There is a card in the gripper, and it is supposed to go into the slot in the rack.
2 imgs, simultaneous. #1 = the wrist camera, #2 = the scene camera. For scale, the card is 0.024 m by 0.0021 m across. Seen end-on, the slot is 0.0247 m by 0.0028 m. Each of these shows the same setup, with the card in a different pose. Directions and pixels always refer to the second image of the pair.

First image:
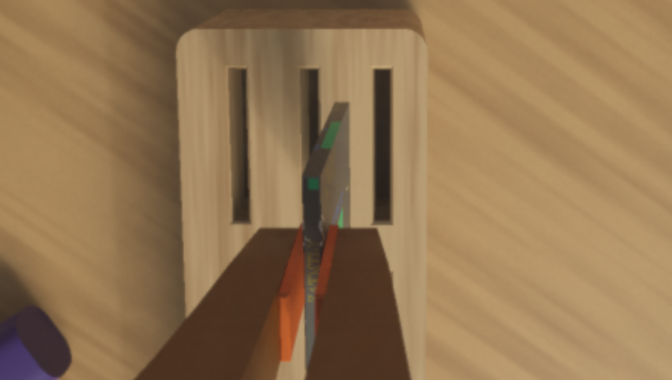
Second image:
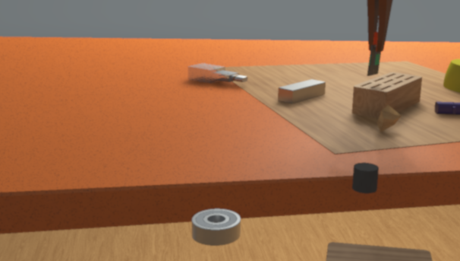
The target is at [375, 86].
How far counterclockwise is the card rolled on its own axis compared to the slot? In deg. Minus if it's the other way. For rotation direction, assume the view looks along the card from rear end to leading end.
0
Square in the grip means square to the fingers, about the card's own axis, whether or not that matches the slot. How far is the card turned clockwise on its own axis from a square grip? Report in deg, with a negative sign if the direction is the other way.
0
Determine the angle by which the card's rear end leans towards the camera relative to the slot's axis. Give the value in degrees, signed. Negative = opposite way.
-2
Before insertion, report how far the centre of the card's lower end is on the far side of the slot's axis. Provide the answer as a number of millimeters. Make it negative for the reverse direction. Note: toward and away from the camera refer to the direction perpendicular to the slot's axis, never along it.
+4.6
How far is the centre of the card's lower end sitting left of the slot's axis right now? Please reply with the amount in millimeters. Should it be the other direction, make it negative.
+4.3

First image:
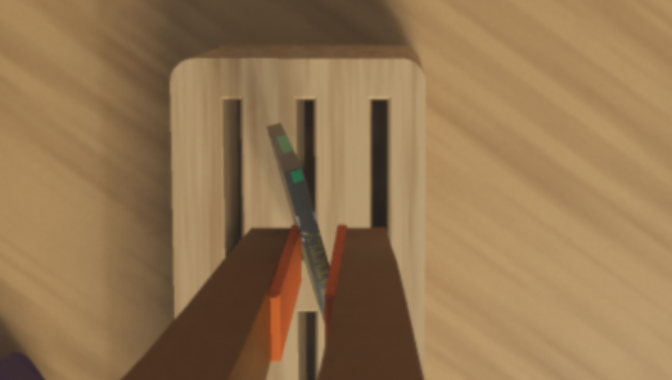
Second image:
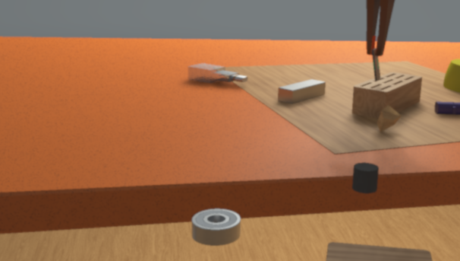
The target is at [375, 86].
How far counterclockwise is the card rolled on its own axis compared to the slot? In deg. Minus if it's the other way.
+15
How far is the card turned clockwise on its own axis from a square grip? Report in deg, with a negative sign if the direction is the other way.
-15
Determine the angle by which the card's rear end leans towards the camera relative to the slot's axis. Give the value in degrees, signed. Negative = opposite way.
-5
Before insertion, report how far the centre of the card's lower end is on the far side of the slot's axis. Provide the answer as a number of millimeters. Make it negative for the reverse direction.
+1.5
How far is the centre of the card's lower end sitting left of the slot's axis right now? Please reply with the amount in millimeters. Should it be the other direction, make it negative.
-1.5
